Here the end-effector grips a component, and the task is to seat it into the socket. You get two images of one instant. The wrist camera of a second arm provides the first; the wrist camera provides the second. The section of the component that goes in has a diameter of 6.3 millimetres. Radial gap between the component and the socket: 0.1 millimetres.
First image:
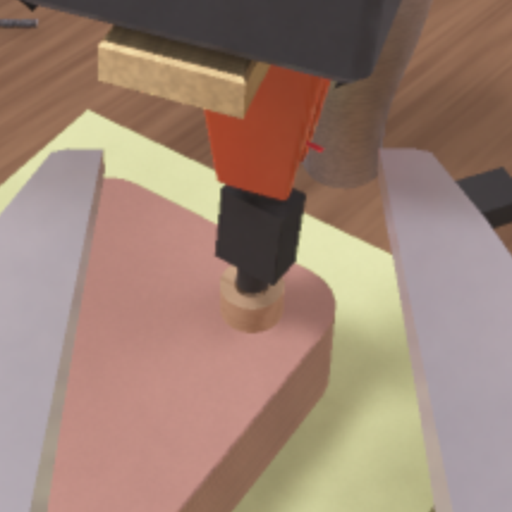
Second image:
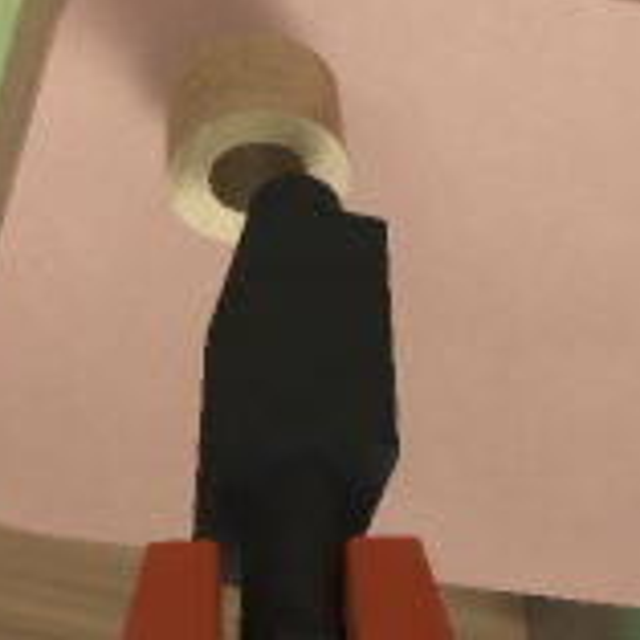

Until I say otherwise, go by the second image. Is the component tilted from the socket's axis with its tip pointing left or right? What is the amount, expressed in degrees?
Right, 4°

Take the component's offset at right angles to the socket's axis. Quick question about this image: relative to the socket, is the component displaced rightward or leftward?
It's displaced rightward.

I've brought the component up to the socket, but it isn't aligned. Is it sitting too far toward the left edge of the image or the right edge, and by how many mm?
The right edge, 2.3 mm

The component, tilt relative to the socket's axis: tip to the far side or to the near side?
Far side

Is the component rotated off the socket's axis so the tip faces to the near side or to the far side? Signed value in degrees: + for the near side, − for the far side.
-4

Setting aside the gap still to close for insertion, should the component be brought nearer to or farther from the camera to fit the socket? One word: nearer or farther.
farther
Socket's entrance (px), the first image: (252, 284)
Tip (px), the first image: (252, 281)
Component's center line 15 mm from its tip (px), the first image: (259, 224)
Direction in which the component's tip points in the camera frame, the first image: [-0.09, 0.77, 0.63]
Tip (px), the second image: (294, 208)
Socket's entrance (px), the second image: (257, 179)
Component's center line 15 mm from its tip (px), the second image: (293, 393)
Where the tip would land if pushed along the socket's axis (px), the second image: (291, 169)
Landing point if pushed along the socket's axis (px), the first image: (252, 293)
